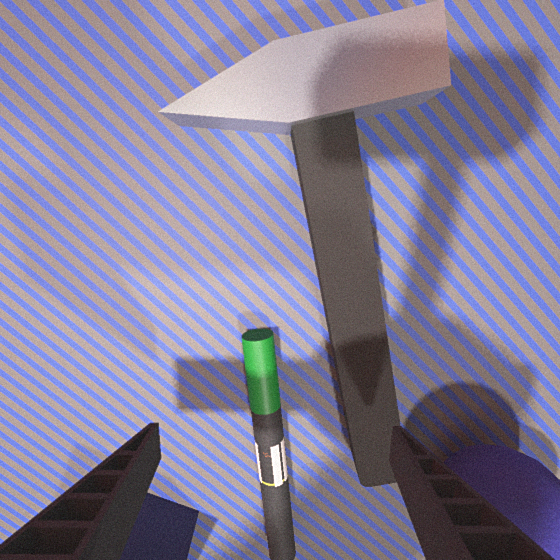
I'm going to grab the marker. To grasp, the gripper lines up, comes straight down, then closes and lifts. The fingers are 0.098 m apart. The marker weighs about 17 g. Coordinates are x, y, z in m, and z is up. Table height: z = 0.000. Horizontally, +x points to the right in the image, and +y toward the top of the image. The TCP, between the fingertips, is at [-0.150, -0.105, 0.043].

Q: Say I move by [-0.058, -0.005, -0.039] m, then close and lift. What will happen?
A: A finger hits the marker on the way in.
